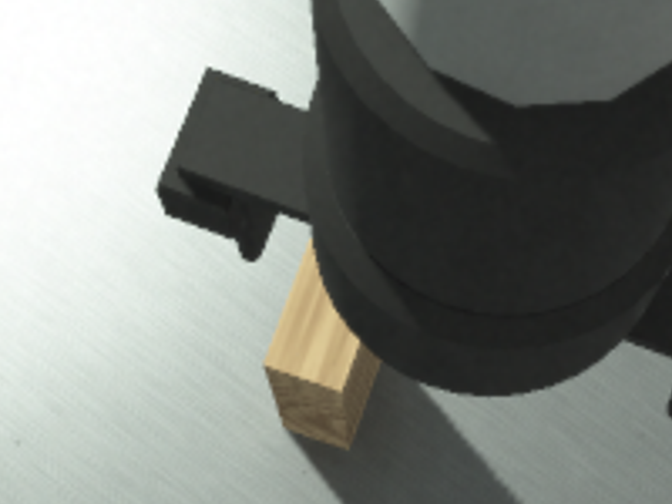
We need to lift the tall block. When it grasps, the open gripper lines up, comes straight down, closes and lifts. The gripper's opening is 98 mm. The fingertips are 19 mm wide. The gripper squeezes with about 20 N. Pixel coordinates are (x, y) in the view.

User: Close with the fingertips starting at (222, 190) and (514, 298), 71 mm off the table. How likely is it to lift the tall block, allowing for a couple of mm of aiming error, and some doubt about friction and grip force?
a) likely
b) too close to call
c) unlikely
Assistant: b
